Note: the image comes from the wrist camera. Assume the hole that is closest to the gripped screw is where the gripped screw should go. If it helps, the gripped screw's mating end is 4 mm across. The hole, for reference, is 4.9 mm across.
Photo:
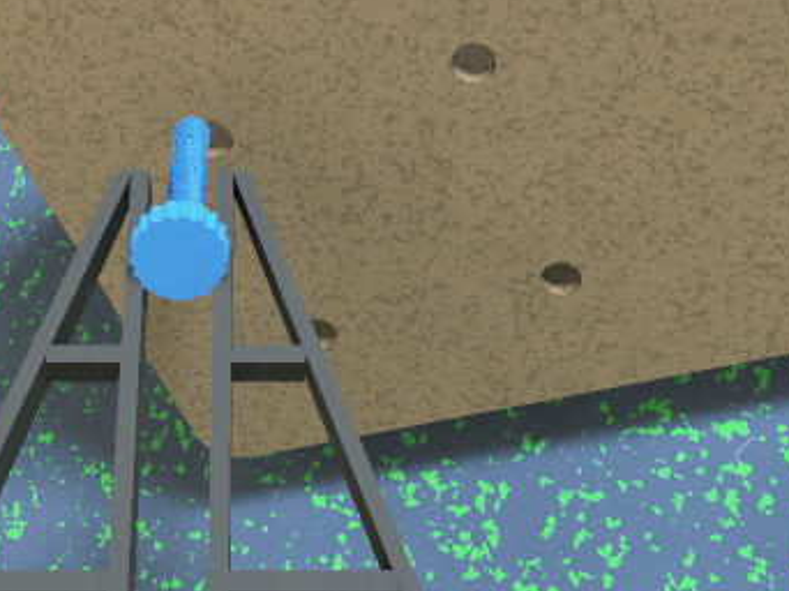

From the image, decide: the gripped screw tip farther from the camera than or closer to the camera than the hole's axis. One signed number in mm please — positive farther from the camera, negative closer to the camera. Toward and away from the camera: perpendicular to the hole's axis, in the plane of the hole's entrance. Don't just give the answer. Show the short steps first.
Tip at [192, 131], hole at [212, 139]
Gap along the axis ≈ 1.7 mm
Pushed straight in, it lands at [195, 123]
Its miss has a component of 9.1 px closer to the camera
Scale that way ≈ 6.89 px/mm
Offset = 9.1 / 6.89 = 1.3 mm
So: -1.3
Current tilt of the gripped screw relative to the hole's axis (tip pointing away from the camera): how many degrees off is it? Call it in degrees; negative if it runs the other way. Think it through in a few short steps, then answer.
Tip at [192, 131]
20 mm back along its center line: [183, 216]
If it were straight, that would be at [154, 239]
The difference has a component of 28.0 px closer to the camera
At about 7.39 px/mm, that's 28.0 / 7.39 = 3.8 mm
Its tail end leans asin(3.8 / 20) = 11° that way, so its tip points farther from the camera
So: +11
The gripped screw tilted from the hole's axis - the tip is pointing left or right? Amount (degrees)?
6 degrees left
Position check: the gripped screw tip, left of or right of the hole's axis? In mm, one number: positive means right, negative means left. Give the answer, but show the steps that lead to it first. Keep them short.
Tip at [192, 131], hole at [212, 139]
Gap along the axis ≈ 1.7 mm
Pushed straight in, it lands at [195, 123]
Its miss has a component of 21.2 px left
Scale that way ≈ 8.53 px/mm
Offset = 21.2 / 8.53 = 2.5 mm
So: -2.5
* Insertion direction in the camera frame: [0.16, -0.58, 0.80]
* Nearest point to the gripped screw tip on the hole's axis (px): [209, 147]
